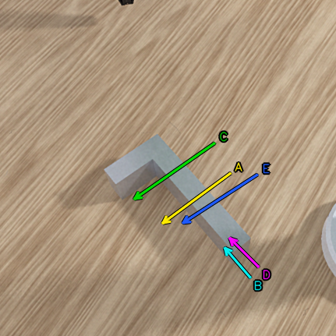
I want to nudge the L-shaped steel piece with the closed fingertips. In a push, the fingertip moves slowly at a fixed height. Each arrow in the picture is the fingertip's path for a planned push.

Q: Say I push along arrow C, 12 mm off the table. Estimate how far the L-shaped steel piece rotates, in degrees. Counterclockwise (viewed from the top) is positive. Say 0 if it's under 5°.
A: 43

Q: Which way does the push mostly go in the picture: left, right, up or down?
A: left

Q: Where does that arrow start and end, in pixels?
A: From (214, 143) to (134, 198)
